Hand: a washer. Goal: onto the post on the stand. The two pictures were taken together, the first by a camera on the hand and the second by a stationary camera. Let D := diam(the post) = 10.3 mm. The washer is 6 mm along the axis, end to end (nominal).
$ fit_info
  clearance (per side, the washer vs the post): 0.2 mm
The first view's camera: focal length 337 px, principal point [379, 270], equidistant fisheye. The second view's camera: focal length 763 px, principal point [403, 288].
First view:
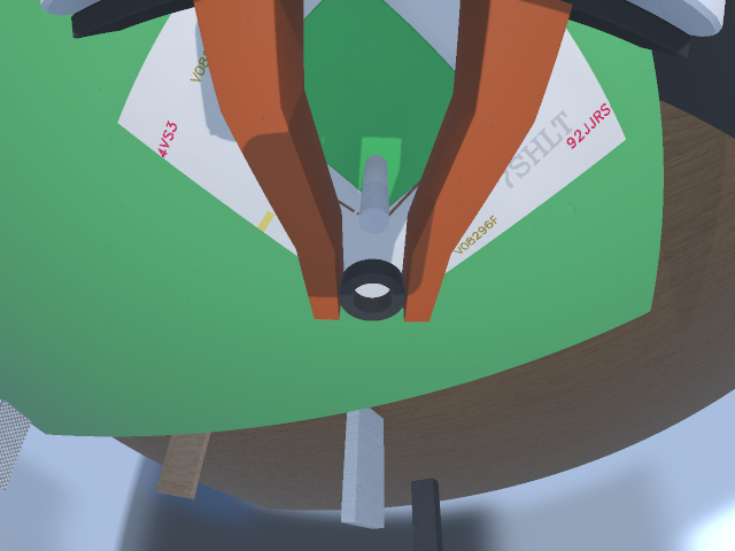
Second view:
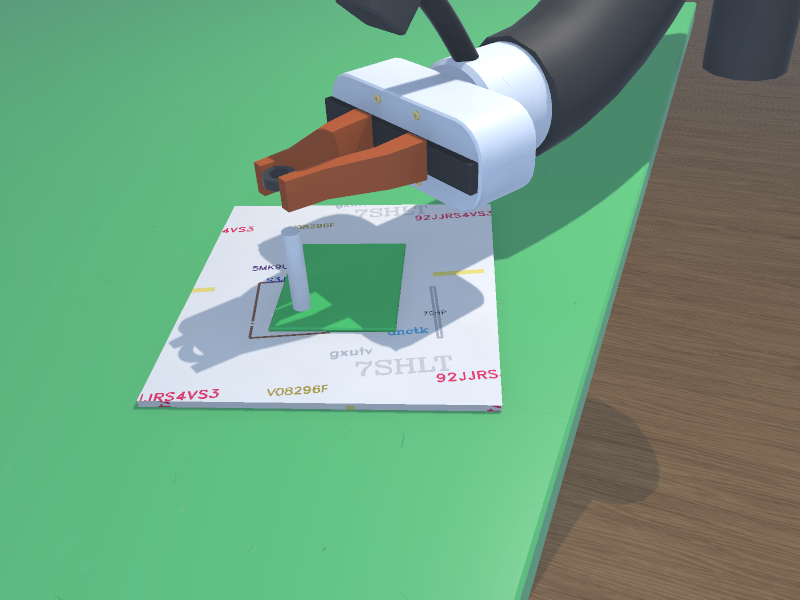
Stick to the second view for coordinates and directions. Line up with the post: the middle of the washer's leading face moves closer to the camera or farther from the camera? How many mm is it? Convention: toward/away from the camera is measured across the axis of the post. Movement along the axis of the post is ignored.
0.8 mm farther
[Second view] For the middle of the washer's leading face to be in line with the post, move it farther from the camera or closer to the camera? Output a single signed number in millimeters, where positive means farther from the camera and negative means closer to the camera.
0.8
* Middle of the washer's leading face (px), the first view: [372, 283]
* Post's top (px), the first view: [374, 221]
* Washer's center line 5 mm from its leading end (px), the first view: [372, 296]
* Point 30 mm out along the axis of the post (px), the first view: [372, 280]
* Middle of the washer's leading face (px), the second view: [280, 183]
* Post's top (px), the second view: [290, 231]
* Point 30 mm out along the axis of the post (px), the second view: [283, 180]
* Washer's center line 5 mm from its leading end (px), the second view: [279, 175]
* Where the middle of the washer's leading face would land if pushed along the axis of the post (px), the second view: [287, 232]
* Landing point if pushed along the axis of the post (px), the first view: [374, 225]
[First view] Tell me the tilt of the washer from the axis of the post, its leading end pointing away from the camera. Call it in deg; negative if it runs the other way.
0
